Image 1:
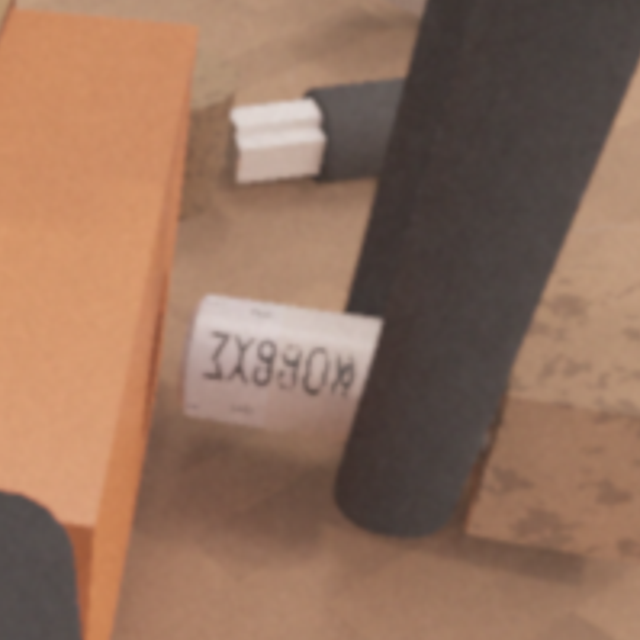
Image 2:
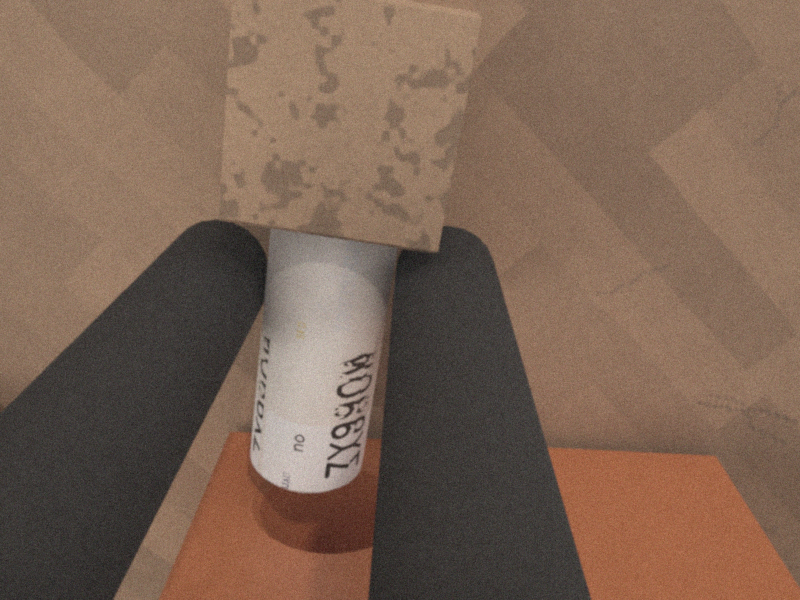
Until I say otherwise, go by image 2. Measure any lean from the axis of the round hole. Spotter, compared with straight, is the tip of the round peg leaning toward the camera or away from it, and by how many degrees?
Away from the camera, 4°

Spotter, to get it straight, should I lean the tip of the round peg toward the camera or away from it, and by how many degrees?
Toward the camera, 4°

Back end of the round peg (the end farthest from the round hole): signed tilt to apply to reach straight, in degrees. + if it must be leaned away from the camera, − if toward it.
4°

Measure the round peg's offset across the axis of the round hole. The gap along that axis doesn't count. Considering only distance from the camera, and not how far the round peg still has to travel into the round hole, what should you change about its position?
Move it closer to the camera

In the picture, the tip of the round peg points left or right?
left

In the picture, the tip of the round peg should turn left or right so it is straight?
right

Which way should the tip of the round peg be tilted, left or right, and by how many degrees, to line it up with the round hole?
Right, 6 degrees

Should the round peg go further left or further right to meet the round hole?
right
